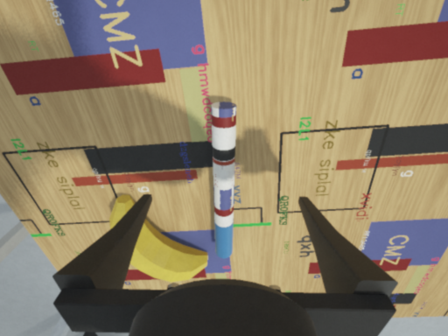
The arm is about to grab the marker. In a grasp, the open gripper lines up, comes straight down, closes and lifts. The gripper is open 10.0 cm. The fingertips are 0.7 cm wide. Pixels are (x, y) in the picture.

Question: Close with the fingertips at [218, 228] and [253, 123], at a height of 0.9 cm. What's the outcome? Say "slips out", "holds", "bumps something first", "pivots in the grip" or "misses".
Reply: bumps something first
